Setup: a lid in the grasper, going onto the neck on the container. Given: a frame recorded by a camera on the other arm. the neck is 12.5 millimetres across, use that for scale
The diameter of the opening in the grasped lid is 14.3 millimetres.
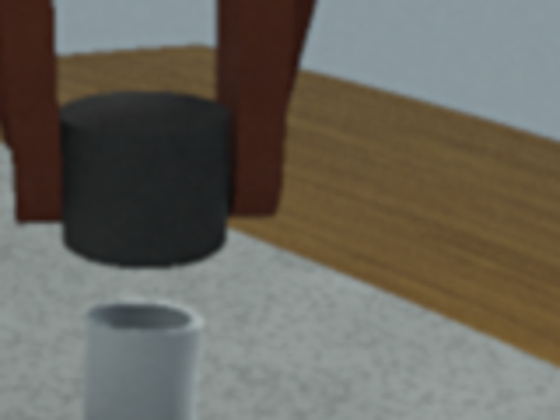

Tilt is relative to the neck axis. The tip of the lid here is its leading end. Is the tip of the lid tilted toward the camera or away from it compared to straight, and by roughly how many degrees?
Away from the camera, 8°
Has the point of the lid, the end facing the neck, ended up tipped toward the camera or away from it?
Away from it
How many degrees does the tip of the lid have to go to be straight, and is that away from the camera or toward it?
8°, toward the camera
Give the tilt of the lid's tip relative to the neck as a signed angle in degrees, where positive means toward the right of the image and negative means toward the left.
+3°
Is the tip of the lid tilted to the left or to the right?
The tip is tilted to the right.
